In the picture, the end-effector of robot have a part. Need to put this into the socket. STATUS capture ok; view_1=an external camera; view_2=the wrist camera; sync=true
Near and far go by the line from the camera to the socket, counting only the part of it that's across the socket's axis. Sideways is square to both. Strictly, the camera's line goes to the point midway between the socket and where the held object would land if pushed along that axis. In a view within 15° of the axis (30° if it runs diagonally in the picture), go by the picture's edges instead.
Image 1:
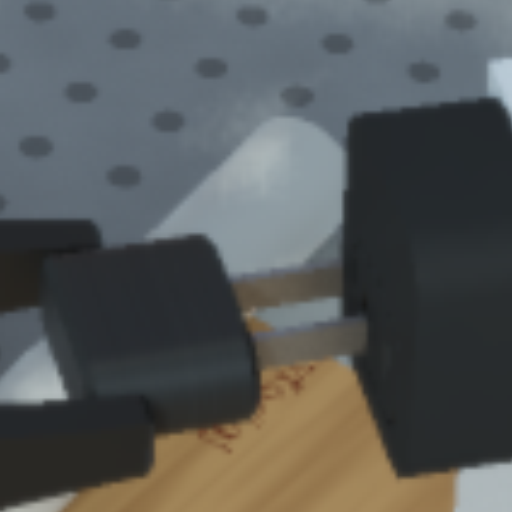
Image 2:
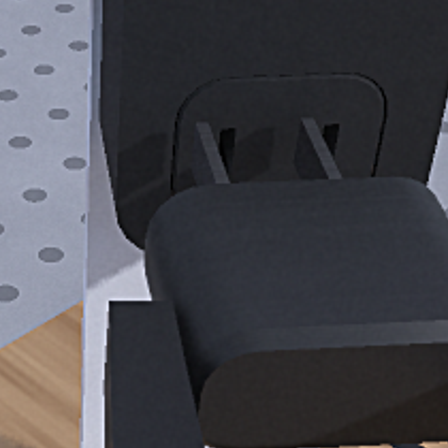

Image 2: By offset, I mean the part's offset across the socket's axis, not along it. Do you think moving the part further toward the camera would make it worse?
Yes
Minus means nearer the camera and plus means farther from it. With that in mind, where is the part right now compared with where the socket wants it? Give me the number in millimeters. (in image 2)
-4.0 mm
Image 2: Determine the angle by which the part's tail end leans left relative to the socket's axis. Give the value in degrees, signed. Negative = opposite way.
-1
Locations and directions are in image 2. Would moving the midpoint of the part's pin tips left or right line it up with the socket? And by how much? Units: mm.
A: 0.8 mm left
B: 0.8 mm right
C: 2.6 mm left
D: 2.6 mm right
D
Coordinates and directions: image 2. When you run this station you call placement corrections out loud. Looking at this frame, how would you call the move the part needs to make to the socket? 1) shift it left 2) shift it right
2
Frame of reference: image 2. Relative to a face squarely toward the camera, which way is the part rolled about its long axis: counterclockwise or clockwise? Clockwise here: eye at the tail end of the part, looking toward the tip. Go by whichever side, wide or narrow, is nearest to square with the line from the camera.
Clockwise
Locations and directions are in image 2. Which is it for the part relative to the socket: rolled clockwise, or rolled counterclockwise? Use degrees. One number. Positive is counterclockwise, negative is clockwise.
-1
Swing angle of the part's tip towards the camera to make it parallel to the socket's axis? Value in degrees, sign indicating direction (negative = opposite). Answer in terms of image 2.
-1
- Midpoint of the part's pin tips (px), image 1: (355, 304)
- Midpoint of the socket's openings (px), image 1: (374, 333)
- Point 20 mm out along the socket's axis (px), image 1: (244, 352)
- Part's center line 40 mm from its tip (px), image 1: (93, 348)
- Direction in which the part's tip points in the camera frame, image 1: [0.93, -0.18, 0.31]
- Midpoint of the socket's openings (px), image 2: (277, 149)
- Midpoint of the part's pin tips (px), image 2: (250, 141)
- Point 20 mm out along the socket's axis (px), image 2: (313, 246)
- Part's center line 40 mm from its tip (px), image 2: (339, 365)
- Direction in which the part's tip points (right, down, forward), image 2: [-0.06, -0.65, 0.76]
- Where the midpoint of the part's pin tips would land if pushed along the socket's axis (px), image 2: (247, 132)
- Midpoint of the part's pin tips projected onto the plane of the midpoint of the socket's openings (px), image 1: (368, 302)
